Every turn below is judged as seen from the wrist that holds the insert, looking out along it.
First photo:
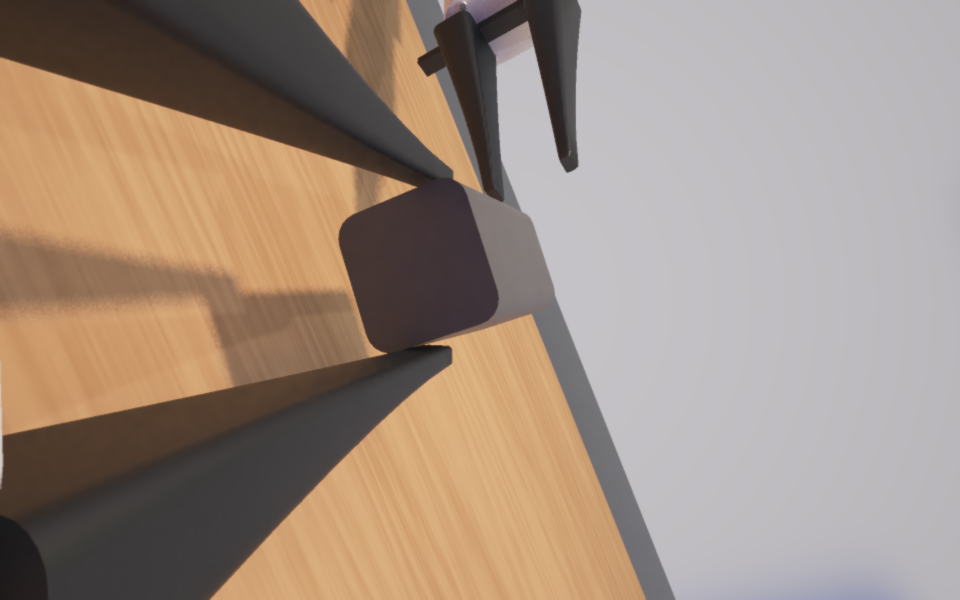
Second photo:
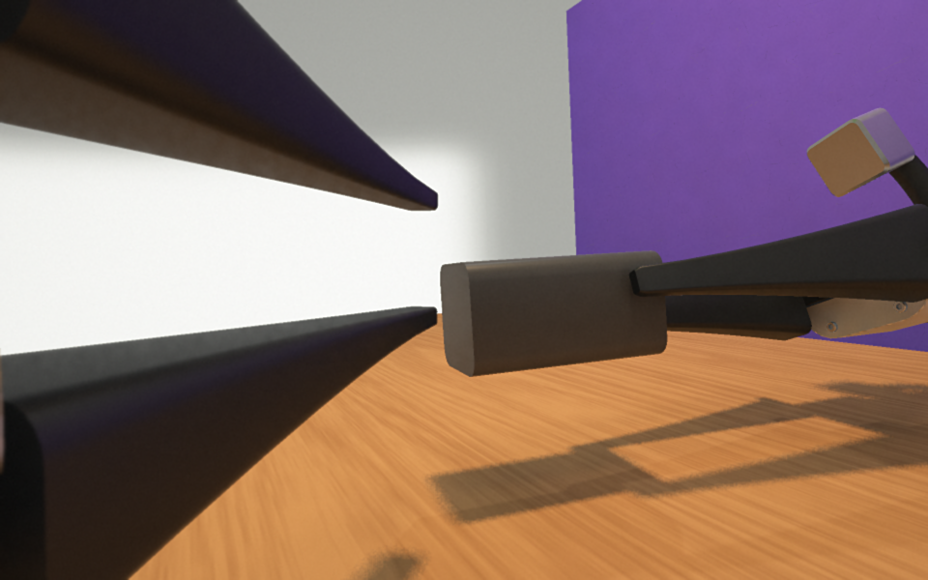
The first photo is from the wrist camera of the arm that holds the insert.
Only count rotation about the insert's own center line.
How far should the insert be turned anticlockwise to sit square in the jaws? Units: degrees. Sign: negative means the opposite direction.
-19
